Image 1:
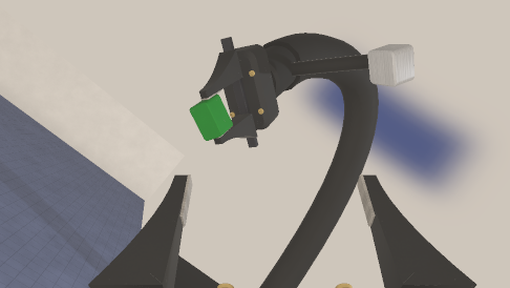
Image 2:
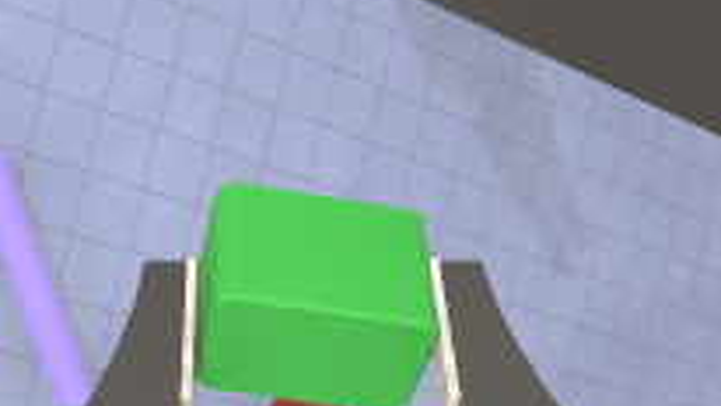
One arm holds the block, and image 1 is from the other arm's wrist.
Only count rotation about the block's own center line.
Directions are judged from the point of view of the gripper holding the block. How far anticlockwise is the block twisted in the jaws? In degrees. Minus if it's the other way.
-12

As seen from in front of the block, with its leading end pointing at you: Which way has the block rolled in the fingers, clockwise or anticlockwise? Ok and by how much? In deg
anticlockwise, 12 deg

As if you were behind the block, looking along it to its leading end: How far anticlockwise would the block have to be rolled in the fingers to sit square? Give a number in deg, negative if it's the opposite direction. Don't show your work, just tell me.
12

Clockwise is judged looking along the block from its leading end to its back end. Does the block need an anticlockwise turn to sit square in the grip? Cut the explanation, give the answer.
no
